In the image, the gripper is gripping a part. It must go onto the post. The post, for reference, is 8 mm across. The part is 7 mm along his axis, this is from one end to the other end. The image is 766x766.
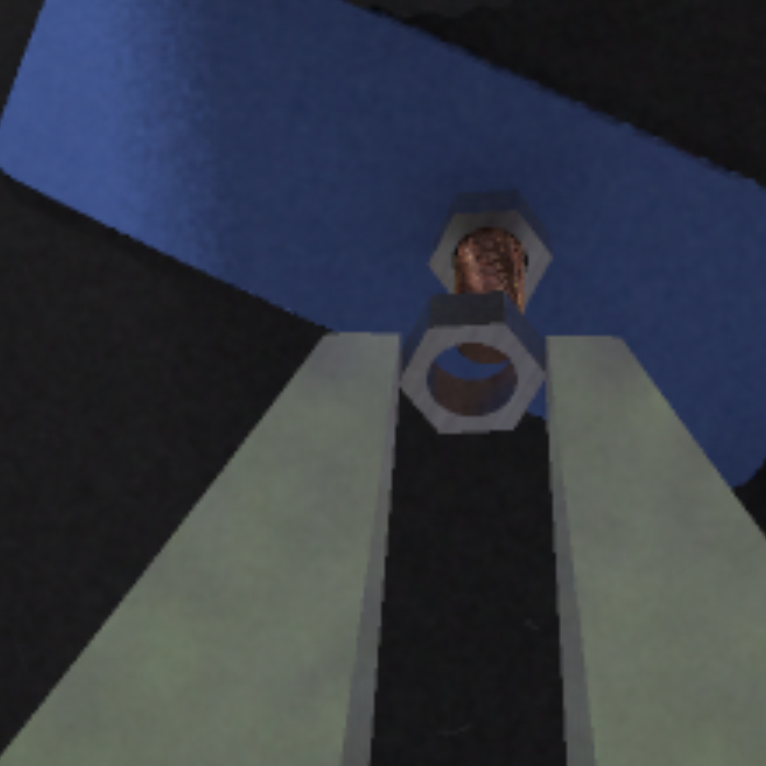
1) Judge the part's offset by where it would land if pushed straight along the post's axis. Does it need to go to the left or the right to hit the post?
right
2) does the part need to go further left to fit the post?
no
